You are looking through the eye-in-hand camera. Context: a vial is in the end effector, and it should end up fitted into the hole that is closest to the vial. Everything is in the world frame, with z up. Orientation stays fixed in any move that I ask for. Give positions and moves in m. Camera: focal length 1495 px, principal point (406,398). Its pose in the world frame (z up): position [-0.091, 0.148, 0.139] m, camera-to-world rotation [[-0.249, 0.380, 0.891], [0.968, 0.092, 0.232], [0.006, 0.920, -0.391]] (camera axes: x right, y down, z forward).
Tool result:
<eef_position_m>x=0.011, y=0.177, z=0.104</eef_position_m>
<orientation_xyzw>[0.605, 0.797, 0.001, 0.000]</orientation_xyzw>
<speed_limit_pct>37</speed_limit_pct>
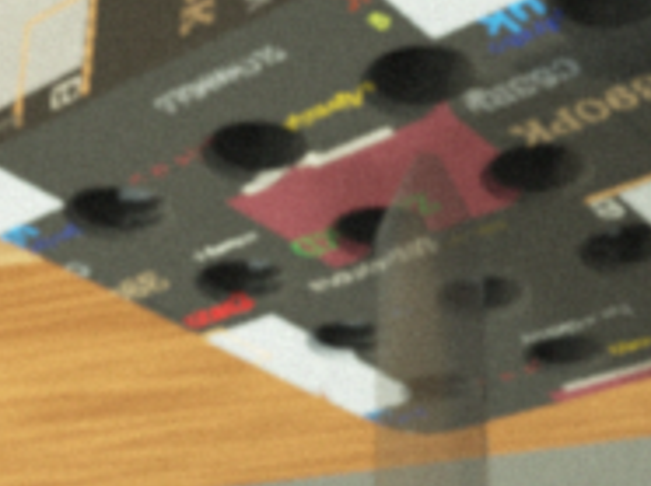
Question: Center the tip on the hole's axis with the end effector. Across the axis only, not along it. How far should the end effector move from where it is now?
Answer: x=0.000, y=0.000, z=0.000

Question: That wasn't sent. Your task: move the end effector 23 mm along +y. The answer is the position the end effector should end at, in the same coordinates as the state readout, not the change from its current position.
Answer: x=0.011, y=0.200, z=0.104

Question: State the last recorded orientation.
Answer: [0.605, 0.797, 0.001, 0.000]
